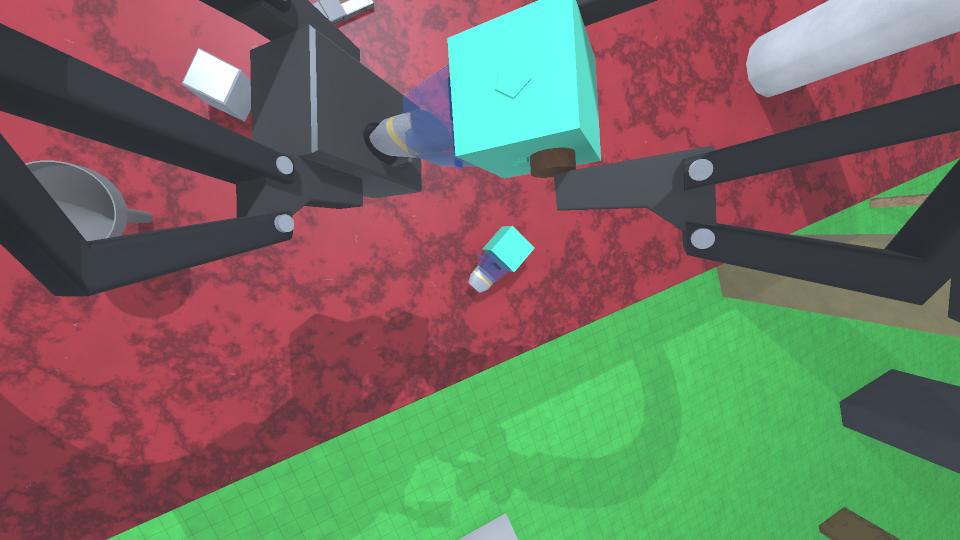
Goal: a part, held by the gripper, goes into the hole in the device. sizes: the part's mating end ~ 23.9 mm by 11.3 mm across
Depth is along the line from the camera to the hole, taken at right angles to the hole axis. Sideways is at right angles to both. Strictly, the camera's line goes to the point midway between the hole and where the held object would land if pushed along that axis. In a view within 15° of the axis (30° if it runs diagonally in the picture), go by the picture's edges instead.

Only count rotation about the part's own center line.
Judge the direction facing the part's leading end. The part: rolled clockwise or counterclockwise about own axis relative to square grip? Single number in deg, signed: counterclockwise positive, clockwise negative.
9
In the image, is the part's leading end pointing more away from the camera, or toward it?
Away
